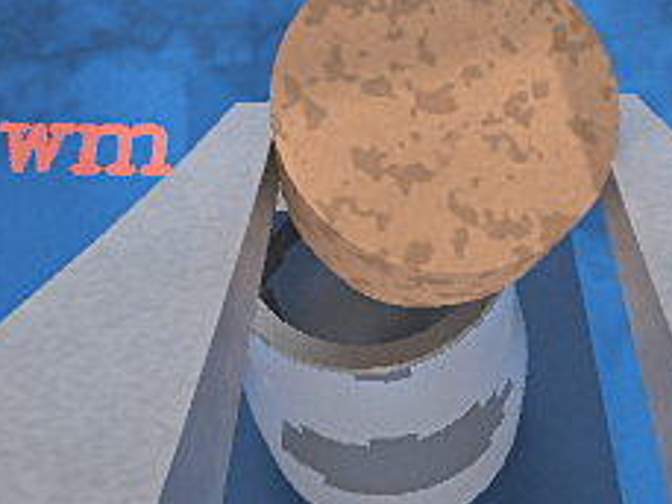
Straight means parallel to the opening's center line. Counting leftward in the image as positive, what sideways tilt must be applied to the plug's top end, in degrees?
7°
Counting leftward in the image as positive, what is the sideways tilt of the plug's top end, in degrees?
-7°
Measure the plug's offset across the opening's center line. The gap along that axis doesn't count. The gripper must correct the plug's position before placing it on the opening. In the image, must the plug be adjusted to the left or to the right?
To the left
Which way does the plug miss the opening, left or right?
right
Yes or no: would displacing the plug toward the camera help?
No
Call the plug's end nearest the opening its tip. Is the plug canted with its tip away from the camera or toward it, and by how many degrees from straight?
Tip away from the camera, 5°
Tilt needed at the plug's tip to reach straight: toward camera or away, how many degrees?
Toward, 5°
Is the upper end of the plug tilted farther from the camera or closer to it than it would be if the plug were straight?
closer
